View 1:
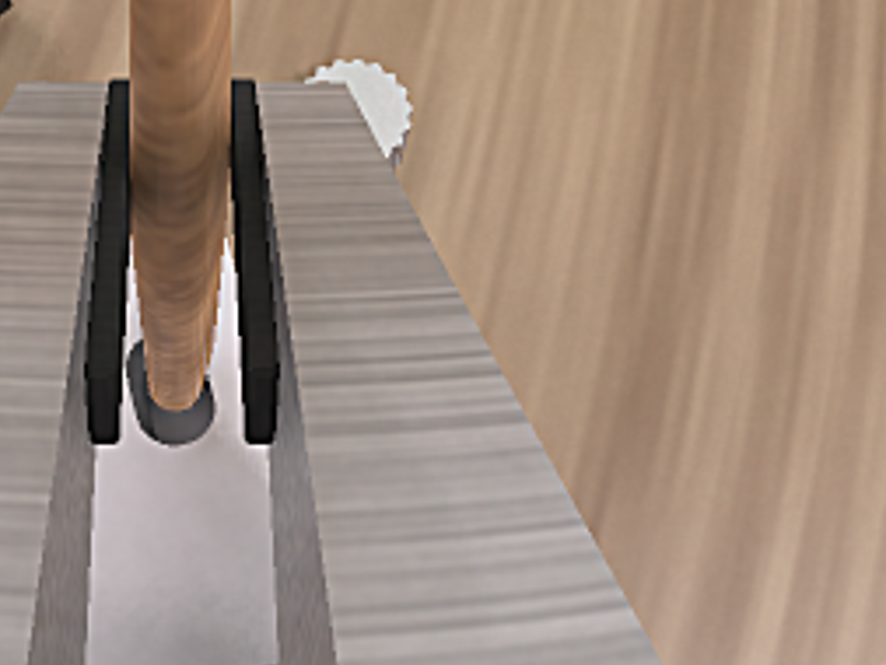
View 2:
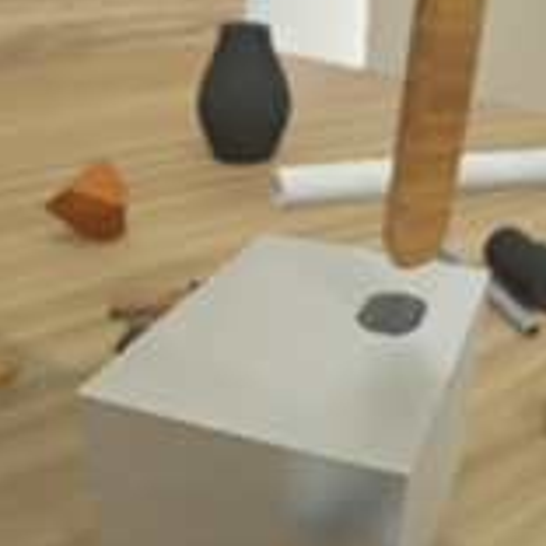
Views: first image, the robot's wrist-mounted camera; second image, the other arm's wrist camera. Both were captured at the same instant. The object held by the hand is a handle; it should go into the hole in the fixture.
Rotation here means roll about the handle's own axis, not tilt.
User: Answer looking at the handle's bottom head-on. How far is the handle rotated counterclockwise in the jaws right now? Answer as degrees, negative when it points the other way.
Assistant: 17
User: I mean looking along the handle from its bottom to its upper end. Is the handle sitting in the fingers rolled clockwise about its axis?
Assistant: no
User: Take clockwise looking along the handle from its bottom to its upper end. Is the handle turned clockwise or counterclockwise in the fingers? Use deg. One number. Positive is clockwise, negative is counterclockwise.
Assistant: -17
